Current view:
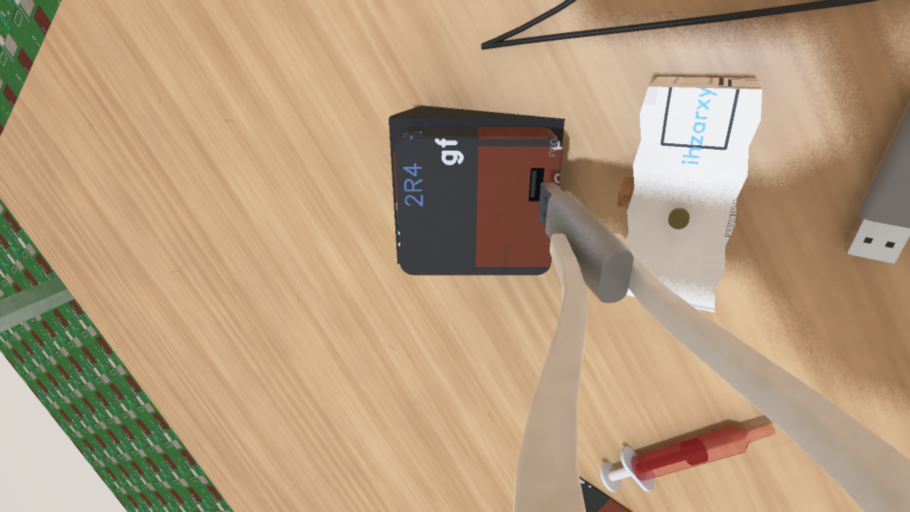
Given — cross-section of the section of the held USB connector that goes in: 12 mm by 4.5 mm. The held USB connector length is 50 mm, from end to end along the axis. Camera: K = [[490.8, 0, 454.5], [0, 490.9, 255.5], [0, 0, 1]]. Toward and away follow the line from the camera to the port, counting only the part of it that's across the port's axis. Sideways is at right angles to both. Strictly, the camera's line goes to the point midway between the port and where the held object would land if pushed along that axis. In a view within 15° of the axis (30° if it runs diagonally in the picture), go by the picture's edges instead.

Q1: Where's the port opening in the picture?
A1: x=536, y=184

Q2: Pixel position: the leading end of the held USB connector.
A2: x=546, y=200

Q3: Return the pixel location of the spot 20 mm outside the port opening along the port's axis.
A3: x=545, y=206

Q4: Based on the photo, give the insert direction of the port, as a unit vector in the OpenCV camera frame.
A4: [0.00, -0.46, 0.89]

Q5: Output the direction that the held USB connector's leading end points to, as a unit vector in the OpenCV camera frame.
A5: [-0.16, -0.46, 0.88]

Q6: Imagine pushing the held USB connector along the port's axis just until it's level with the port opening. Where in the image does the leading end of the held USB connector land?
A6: x=539, y=185

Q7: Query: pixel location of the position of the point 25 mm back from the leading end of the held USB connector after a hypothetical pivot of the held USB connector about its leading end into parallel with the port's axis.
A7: x=560, y=232

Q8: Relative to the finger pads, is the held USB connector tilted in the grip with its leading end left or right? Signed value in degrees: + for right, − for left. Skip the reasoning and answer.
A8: -9

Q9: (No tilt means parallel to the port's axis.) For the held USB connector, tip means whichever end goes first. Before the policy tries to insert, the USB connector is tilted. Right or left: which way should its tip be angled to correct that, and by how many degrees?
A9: Right, 8 degrees

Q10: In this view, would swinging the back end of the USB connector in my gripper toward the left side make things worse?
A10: No

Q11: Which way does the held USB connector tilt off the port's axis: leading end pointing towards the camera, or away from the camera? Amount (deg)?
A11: 4° towards

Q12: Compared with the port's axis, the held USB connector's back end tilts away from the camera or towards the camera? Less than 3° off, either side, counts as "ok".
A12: away

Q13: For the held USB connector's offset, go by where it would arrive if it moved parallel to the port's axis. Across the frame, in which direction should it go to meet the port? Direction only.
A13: left
